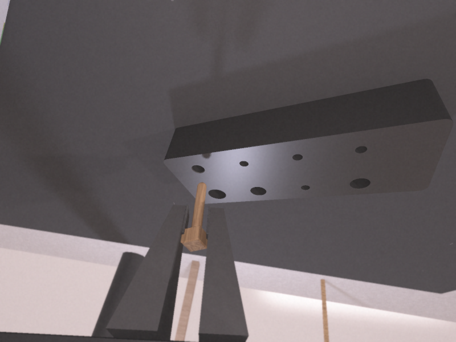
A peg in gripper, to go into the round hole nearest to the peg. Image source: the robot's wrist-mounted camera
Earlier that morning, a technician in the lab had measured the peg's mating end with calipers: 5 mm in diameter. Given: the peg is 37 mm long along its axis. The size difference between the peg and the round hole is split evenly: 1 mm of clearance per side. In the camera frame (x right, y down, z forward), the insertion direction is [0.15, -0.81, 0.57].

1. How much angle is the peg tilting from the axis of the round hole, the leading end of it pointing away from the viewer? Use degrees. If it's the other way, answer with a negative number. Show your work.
If it were straight, the peg would be seen about 59° from end-on
It's seen about 47° from end-on
Its rear end leans 59 - 47 = 12° toward the viewer, so its leading end points away from the viewer
Answer: 12
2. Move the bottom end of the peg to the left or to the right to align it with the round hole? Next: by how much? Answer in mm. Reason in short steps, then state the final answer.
Leading end at [202, 183], round hole at [198, 169]
Gap along the axis ≈ 9.4 mm
Pushed straight in, it lands at [205, 169]
Its miss has a component of 7.4 px to the right
Scale that way ≈ 1.78 px/mm
Offset = 7.4 / 1.78 = 4.2 mm
Answer: Left, 4.2 mm
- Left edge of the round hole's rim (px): [192, 167]
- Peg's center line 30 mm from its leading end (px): [196, 231]
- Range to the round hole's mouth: 14.5 cm
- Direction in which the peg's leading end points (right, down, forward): [0.03, -0.70, 0.71]
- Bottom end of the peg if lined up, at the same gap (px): [194, 183]
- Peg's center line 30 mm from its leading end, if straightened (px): [189, 236]
